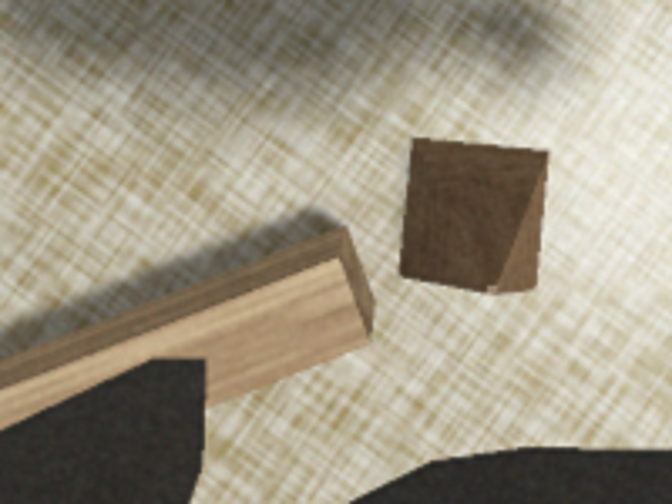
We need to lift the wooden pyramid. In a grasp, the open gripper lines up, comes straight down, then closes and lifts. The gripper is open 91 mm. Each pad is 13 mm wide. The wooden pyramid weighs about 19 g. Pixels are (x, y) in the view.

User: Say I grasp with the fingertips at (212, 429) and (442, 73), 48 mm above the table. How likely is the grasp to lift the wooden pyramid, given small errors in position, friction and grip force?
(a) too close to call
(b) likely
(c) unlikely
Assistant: c
